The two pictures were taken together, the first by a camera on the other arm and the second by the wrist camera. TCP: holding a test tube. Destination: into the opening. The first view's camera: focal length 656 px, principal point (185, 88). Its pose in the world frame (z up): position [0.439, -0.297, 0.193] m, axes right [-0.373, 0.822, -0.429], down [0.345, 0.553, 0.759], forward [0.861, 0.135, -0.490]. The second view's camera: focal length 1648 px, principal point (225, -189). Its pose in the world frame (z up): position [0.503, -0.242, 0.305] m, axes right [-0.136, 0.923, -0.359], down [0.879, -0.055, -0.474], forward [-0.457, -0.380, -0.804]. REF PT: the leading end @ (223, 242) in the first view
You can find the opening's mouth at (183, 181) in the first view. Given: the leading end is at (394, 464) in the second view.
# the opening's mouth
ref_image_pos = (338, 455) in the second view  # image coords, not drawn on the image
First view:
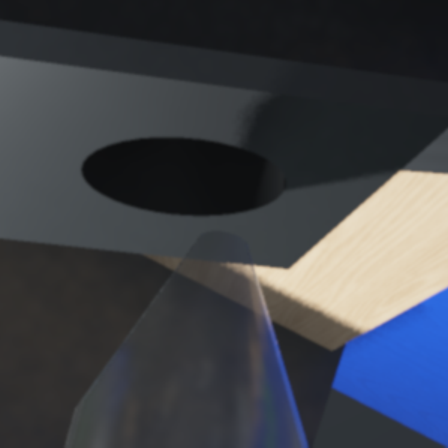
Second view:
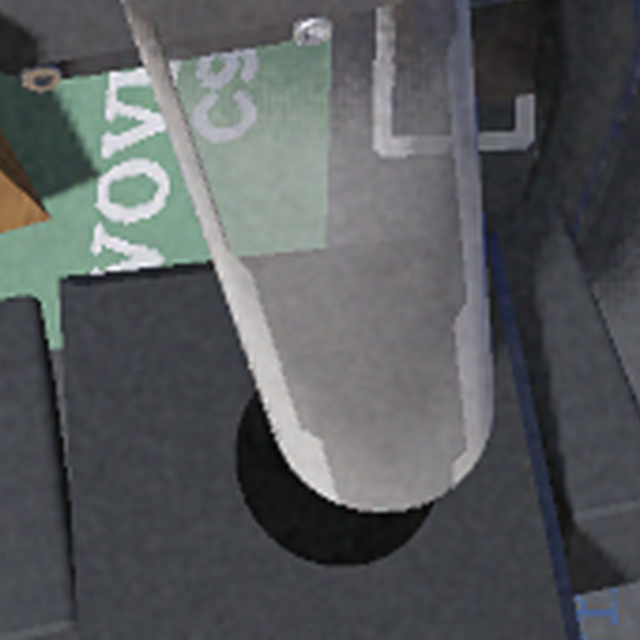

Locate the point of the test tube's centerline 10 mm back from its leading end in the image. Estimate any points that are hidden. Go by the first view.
(201, 371)
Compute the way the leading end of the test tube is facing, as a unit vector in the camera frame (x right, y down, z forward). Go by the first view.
[0.19, -0.76, 0.62]
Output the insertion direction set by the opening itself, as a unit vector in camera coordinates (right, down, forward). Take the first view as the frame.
[0.07, -0.86, 0.50]
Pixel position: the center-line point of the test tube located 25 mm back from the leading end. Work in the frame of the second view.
(367, 332)
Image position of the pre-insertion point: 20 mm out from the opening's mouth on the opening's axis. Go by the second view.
(356, 388)
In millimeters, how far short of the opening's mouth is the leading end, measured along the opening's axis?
4 mm
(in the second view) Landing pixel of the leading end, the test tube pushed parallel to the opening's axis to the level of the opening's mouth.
(390, 475)
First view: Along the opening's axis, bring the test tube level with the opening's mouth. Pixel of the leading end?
(225, 195)
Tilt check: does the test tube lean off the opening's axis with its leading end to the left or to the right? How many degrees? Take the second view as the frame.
9° right
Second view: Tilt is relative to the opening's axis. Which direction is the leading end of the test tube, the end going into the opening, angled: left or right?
right
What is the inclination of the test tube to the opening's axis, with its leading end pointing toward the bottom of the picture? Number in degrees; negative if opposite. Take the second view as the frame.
7
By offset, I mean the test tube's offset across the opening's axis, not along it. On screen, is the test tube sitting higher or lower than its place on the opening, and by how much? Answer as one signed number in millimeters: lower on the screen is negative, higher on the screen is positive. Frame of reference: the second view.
-2 mm
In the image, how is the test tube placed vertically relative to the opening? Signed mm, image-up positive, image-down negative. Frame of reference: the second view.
-2 mm
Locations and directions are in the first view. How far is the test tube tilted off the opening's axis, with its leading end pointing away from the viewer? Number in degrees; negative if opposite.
9
